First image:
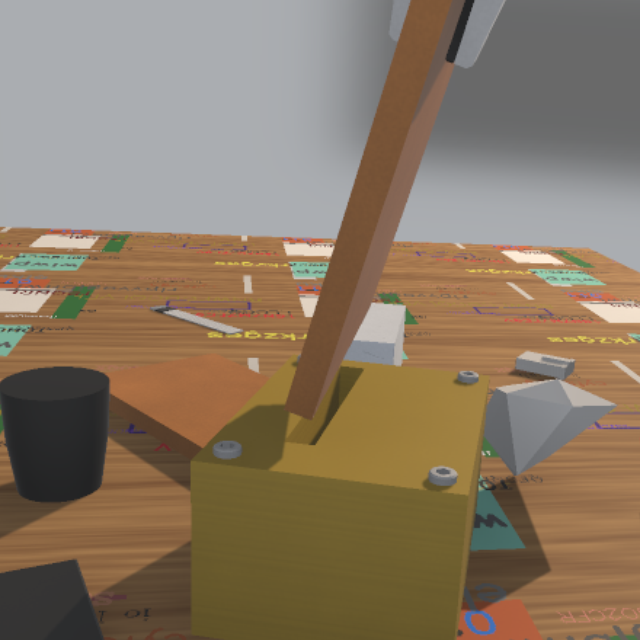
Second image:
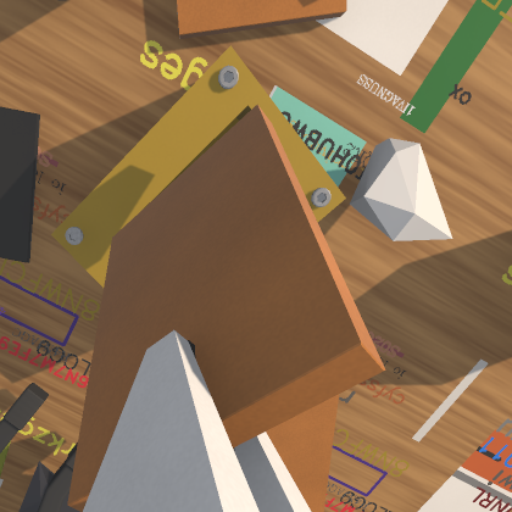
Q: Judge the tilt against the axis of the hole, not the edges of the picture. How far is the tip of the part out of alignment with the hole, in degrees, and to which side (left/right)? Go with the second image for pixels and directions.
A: 2 degrees, left
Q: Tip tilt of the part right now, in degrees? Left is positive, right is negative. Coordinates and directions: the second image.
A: +2°
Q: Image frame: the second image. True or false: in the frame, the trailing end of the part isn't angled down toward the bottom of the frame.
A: False
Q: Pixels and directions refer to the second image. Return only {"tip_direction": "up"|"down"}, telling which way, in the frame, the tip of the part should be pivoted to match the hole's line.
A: {"tip_direction": "down"}
